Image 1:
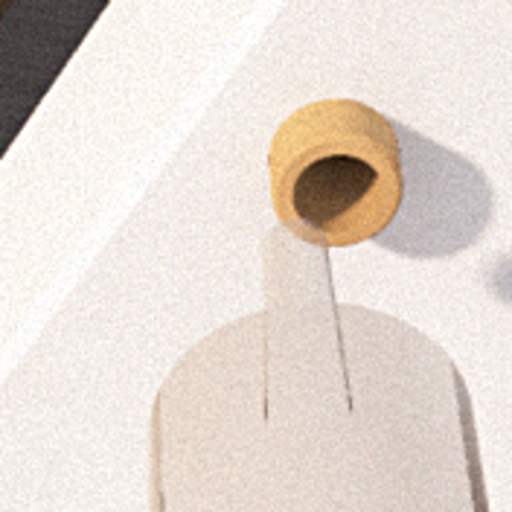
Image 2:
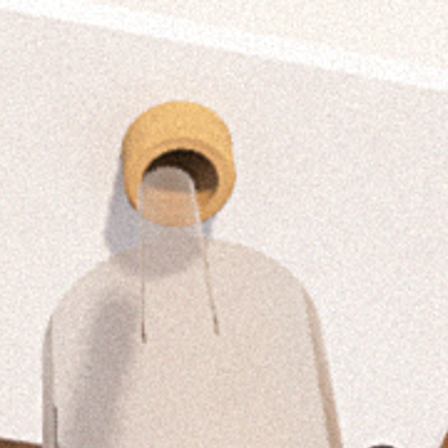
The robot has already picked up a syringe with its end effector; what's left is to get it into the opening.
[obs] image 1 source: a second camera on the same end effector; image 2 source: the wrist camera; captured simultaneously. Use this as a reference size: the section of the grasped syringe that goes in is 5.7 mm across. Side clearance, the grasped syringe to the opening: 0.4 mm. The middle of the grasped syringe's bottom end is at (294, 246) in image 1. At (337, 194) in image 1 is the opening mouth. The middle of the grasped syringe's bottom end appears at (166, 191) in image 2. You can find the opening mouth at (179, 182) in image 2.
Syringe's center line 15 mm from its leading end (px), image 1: (305, 375)
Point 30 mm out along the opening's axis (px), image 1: (365, 456)
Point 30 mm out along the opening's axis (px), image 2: (203, 407)
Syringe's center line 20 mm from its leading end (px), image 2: (180, 342)
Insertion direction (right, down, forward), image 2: [0.01, -0.70, 0.71]
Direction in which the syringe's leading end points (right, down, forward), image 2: [0.01, -0.70, 0.71]
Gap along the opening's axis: 5.9 mm
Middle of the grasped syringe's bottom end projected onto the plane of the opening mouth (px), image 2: (162, 151)
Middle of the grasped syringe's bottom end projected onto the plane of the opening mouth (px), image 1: (290, 199)
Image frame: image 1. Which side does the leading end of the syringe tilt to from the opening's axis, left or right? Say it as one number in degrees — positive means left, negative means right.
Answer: 0
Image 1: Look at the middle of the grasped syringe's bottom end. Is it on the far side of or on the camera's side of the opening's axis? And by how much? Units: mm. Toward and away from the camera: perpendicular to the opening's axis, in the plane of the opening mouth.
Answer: 0.0 mm
